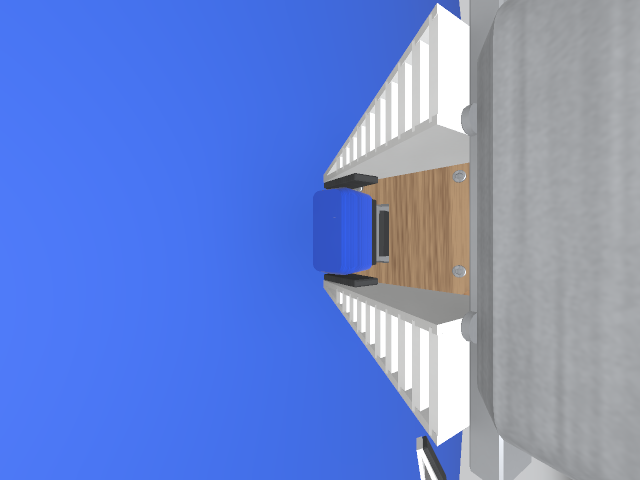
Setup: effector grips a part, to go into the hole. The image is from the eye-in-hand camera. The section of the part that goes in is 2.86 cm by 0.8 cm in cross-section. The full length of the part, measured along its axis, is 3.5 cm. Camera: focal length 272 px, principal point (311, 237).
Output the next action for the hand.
It's lined up and straight, so push it straight in.
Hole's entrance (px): (380, 233)
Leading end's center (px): (368, 232)
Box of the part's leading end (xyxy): [360, 199, 376, 264]
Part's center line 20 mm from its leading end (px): (347, 231)
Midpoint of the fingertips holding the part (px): (334, 231)
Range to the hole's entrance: 13.9 cm
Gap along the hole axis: 15.1 mm
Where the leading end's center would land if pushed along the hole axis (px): (380, 233)
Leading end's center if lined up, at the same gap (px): (368, 232)
